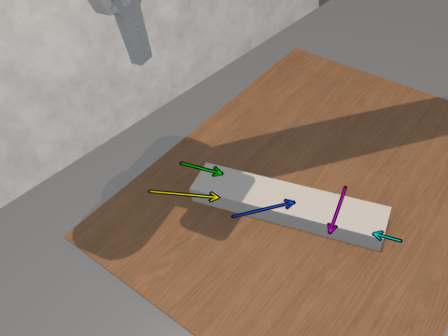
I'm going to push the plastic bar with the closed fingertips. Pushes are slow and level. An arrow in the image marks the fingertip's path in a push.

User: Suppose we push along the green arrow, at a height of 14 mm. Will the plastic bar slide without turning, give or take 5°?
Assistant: Yes.
